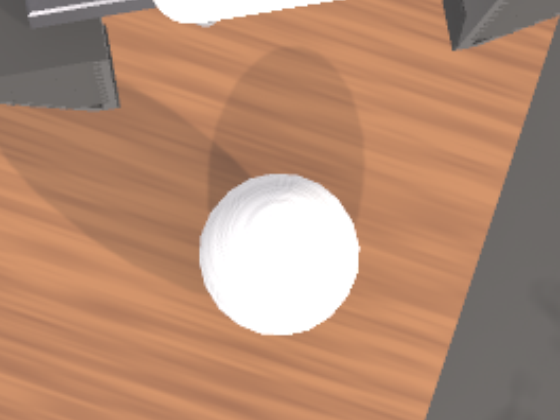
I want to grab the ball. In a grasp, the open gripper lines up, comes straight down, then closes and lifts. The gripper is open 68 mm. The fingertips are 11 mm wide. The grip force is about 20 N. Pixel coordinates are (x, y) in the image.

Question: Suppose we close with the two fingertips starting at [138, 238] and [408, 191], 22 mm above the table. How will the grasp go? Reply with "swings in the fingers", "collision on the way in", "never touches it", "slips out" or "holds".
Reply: holds
